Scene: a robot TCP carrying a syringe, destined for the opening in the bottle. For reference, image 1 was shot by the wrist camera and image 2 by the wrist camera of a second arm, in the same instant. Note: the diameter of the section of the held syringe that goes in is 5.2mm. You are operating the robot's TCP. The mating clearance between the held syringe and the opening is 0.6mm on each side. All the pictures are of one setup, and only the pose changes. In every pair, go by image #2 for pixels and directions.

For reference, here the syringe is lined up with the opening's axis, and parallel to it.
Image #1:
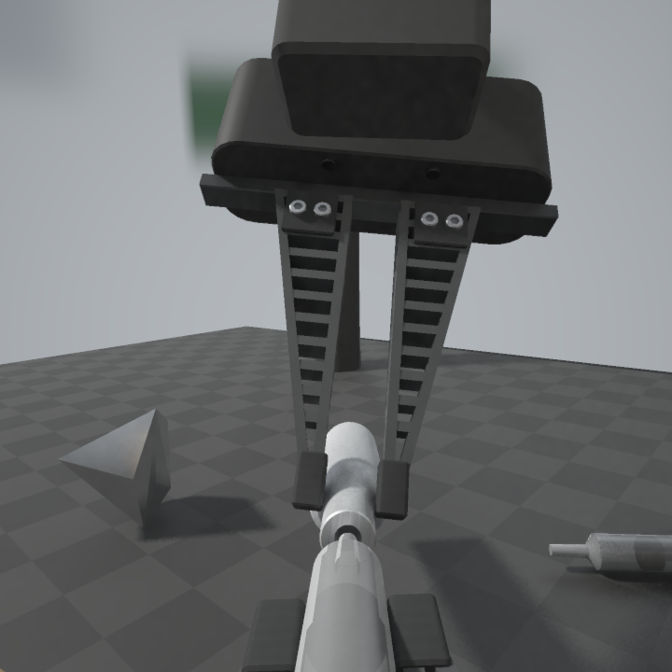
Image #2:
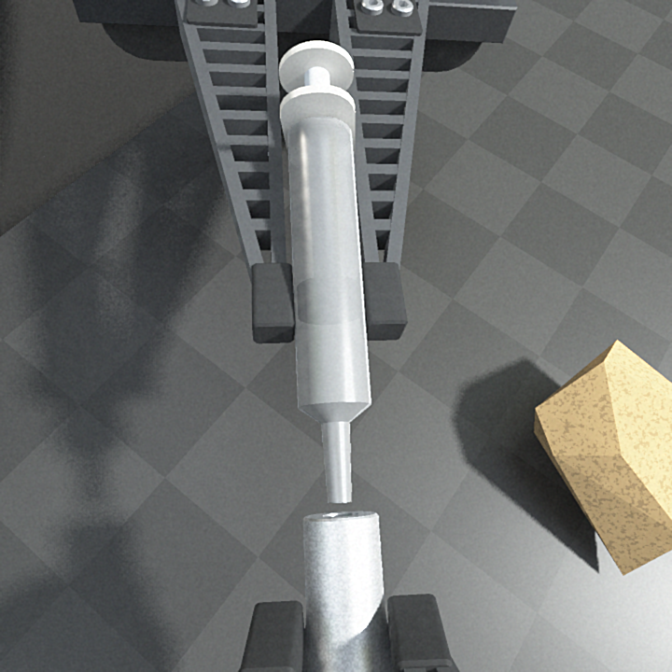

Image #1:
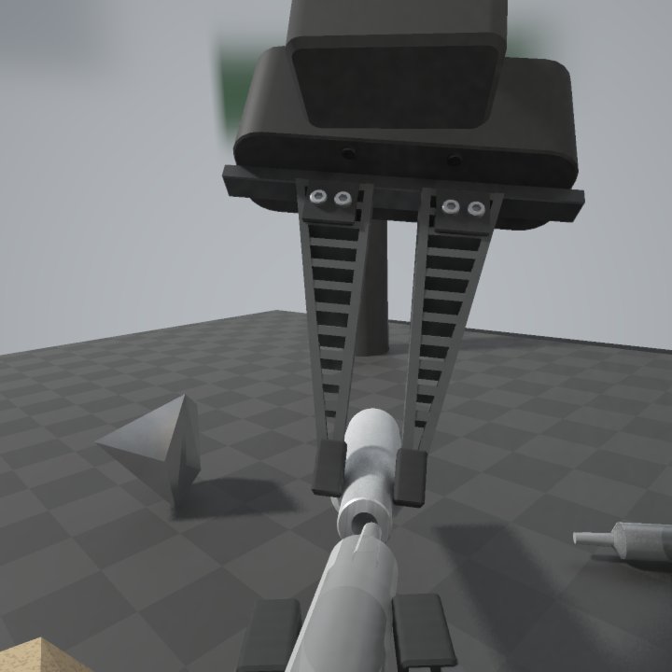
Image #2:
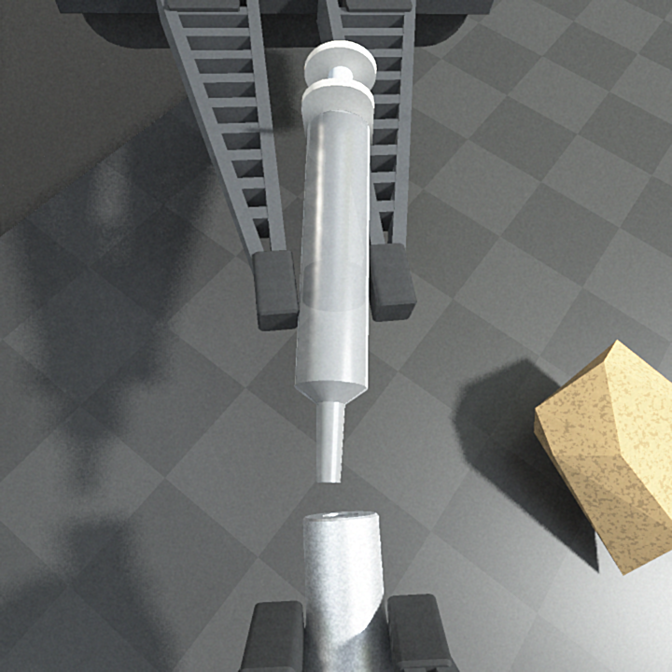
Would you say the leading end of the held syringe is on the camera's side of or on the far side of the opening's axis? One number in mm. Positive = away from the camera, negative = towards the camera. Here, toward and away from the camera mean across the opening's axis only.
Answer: -0.9
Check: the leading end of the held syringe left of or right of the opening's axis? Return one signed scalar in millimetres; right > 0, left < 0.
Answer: -1.8
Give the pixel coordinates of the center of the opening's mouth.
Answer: (340, 514)

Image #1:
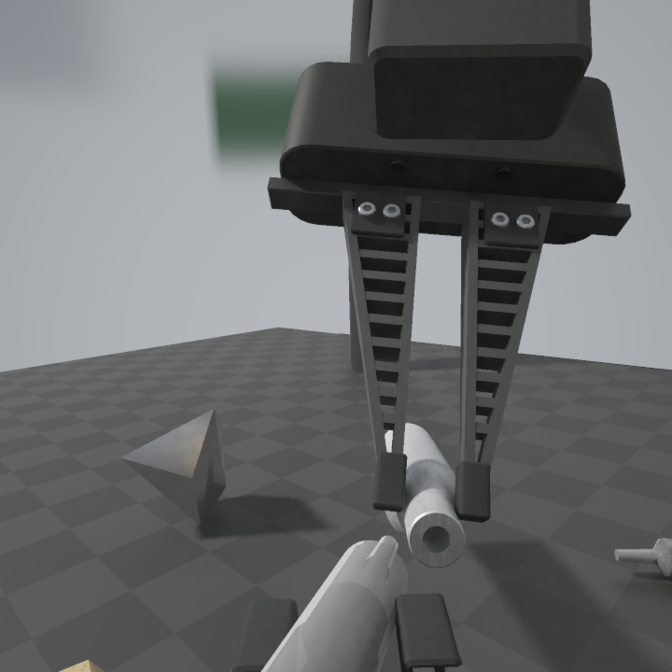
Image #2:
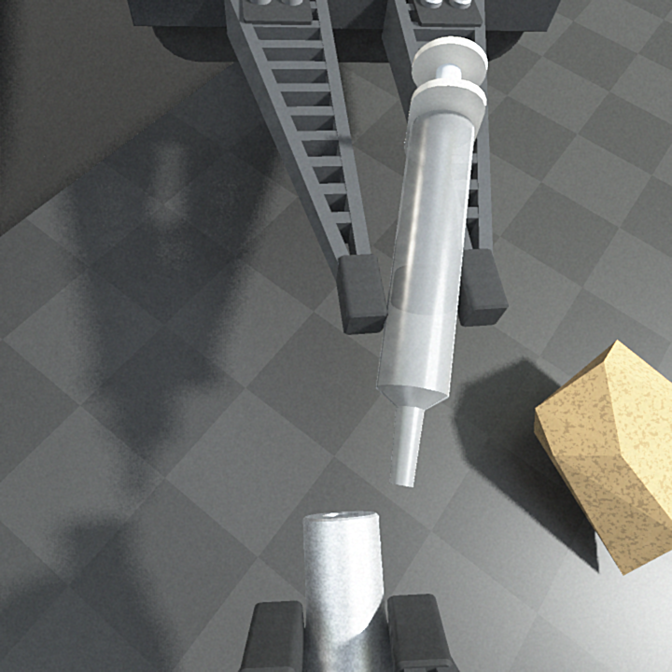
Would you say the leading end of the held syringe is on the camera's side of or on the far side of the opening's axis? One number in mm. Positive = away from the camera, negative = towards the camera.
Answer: +1.2
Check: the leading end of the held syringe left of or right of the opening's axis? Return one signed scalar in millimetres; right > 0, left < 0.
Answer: +11.0
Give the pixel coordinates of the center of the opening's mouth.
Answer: (340, 514)

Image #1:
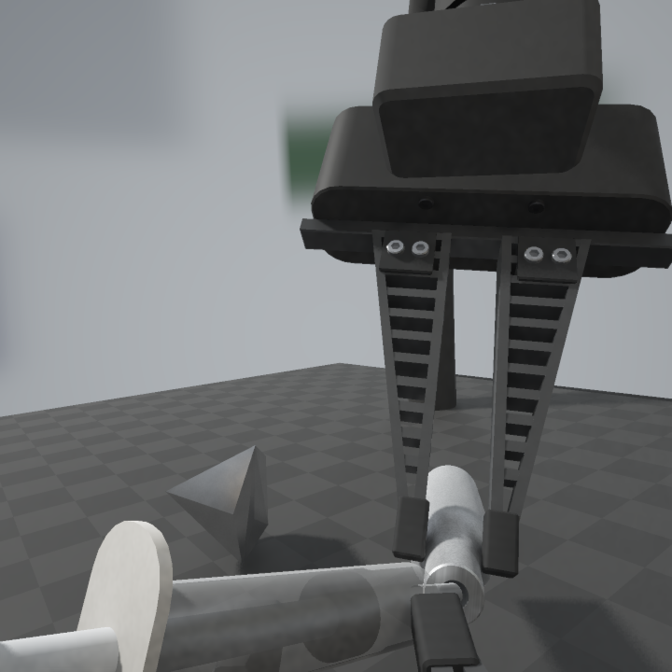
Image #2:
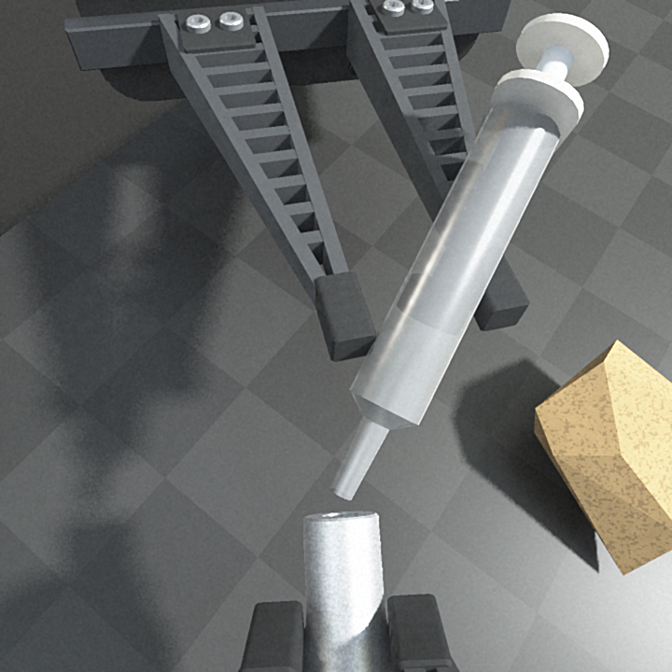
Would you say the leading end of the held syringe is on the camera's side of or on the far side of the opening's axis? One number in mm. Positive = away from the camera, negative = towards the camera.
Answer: -1.6
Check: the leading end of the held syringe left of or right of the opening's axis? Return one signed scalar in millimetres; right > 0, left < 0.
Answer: +0.2
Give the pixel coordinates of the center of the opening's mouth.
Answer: (340, 514)

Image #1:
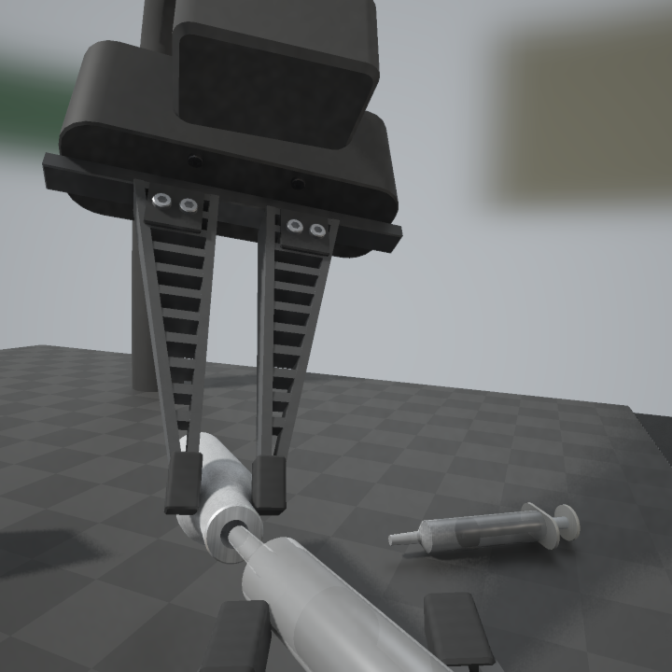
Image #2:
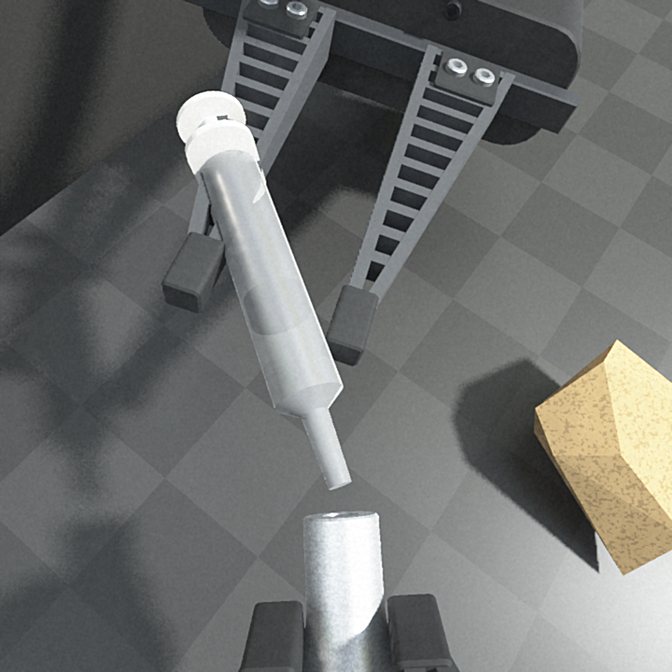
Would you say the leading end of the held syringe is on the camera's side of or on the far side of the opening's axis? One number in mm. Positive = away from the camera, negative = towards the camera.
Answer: -1.2
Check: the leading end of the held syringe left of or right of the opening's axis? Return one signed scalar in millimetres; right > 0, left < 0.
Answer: +0.2
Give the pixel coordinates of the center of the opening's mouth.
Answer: (340, 514)
